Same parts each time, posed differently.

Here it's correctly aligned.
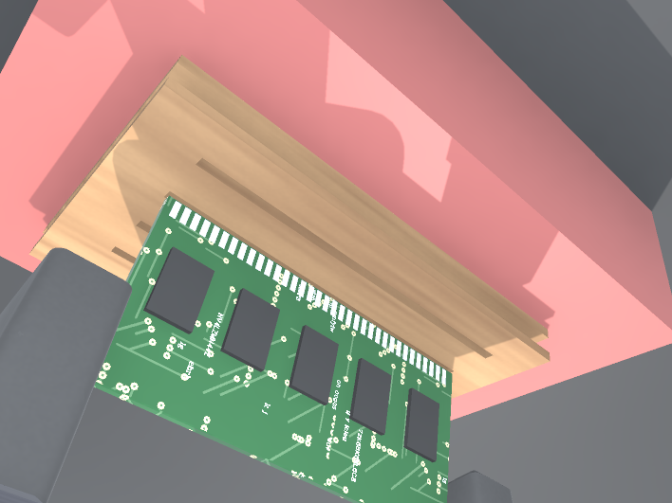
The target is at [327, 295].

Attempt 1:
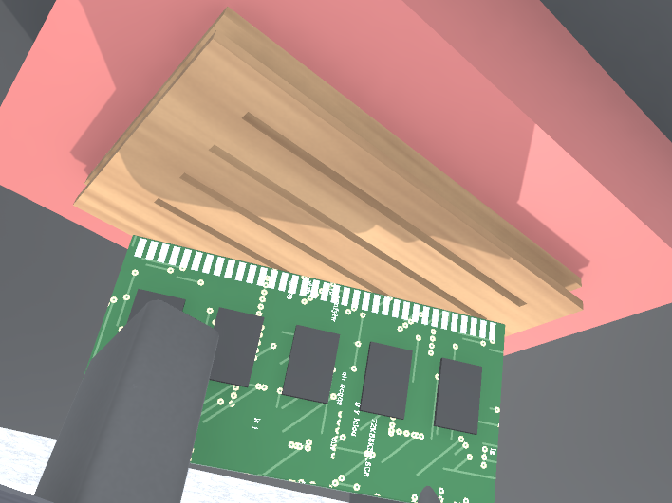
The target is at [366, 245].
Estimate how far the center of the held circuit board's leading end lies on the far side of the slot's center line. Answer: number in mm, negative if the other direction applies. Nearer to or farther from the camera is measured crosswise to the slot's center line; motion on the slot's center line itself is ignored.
-1.9
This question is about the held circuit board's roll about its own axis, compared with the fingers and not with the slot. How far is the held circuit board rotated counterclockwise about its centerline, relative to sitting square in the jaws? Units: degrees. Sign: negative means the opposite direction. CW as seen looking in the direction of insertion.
24.1
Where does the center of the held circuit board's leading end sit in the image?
[328, 282]
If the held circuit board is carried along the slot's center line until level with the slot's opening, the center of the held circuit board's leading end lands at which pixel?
[338, 234]
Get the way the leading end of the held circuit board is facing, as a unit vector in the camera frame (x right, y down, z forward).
[0.15, -0.90, 0.42]

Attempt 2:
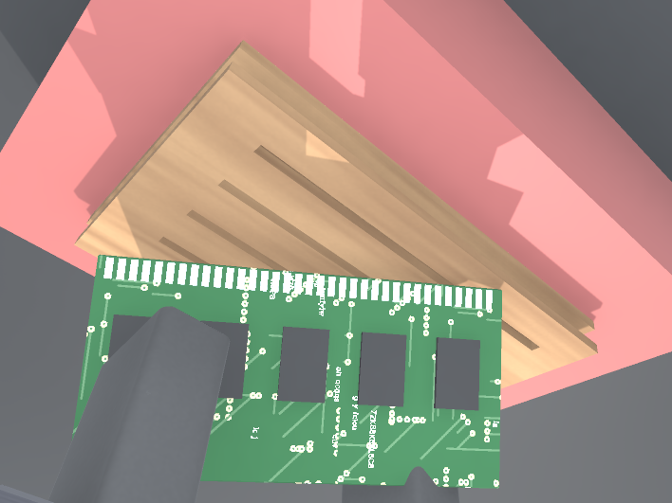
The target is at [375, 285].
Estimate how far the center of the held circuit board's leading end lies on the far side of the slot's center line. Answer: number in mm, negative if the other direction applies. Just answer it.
-8.5
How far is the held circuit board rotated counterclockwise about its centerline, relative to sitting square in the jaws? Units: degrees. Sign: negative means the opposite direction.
23.9
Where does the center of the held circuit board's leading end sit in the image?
[311, 273]
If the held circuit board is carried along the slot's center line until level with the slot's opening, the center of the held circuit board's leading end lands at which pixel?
[318, 246]
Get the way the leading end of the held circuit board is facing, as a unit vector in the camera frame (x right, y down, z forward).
[0.06, -0.98, 0.19]

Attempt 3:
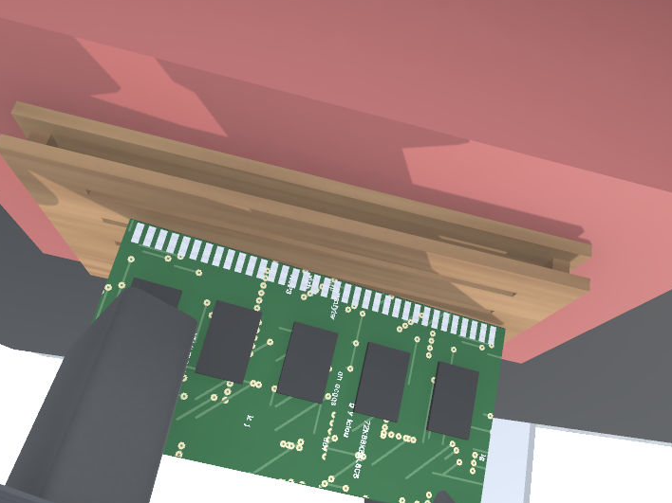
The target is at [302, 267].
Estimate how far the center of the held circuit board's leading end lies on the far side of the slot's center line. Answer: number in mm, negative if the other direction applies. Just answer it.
1.0
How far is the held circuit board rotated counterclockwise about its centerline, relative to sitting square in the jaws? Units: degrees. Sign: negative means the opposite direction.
20.0
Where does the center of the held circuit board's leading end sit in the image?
[329, 277]
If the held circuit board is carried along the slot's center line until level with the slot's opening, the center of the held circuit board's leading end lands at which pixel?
[329, 275]
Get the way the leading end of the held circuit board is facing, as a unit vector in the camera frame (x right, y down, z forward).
[0.21, -0.92, 0.33]

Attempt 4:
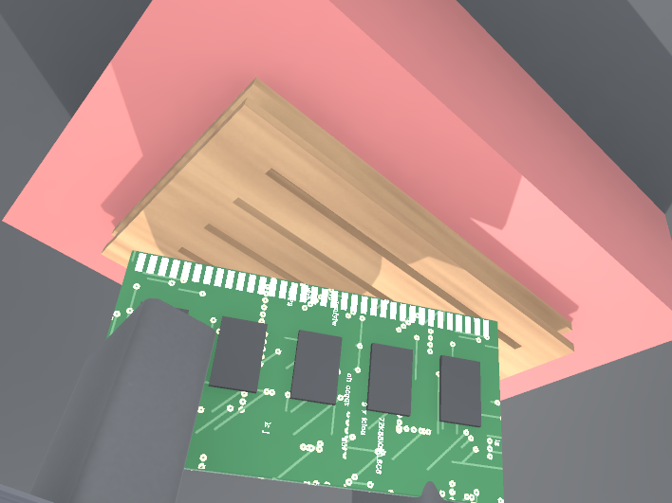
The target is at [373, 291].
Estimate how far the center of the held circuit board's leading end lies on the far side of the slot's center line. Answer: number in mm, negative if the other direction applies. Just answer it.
-11.9
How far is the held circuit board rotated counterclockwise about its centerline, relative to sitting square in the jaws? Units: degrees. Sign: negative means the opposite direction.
23.5
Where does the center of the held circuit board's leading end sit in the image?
[326, 289]
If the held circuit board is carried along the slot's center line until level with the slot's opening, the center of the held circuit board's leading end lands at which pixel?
[334, 248]
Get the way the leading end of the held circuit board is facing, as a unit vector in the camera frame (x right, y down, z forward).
[0.07, -0.87, 0.49]

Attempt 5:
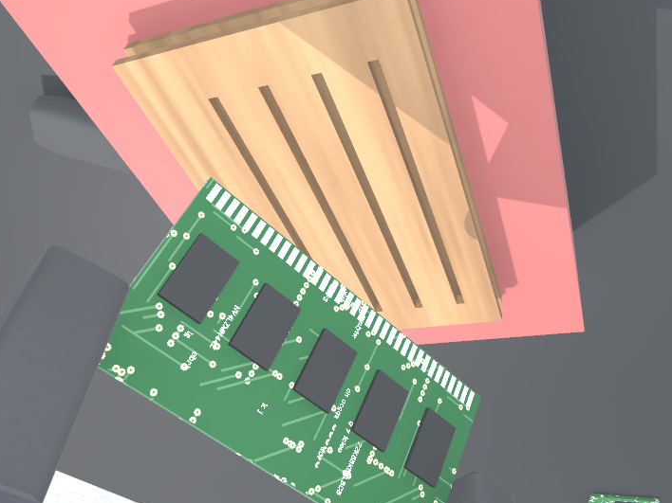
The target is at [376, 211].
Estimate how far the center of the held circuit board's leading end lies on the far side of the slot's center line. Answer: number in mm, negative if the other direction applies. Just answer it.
-2.8
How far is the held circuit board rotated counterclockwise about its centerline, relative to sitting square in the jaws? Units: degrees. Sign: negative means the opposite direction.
1.1
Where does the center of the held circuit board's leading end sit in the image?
[358, 299]
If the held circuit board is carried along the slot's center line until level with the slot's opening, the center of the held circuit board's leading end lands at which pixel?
[375, 202]
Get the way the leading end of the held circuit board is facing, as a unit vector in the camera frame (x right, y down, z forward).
[0.38, -0.76, 0.52]

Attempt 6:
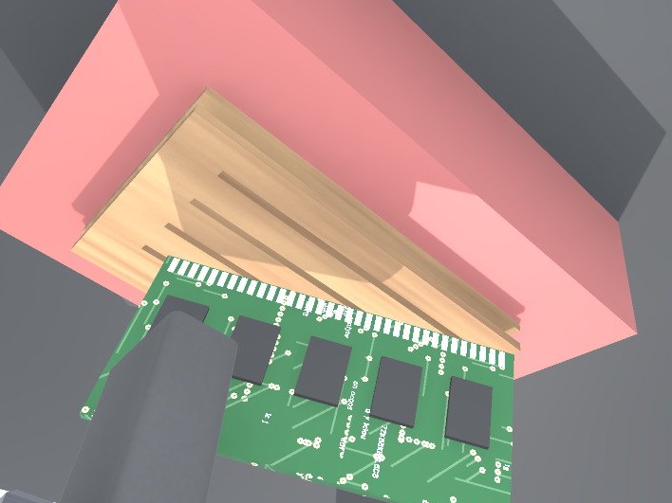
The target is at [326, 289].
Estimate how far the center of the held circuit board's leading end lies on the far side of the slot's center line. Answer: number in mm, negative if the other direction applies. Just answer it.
-13.0
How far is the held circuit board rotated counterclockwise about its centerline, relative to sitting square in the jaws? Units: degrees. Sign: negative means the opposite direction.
29.8
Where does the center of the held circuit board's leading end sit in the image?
[342, 306]
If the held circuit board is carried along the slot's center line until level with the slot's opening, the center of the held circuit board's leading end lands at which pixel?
[353, 257]
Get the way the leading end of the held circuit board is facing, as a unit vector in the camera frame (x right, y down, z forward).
[0.18, -0.71, 0.68]

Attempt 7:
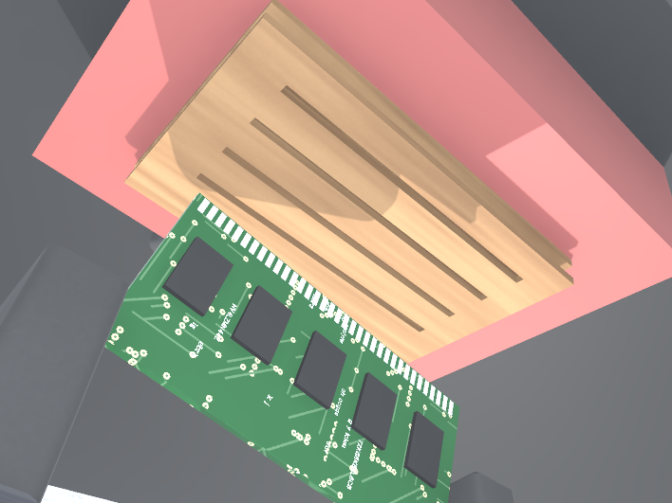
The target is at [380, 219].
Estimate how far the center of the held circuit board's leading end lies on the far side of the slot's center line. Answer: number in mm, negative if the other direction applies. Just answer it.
1.6
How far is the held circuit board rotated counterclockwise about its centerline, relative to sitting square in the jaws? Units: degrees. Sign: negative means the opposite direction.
-0.2
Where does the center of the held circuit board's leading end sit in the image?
[339, 310]
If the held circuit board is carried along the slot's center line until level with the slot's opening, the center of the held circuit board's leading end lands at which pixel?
[360, 219]
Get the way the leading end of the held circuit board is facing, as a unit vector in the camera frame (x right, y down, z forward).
[0.21, -0.63, 0.75]
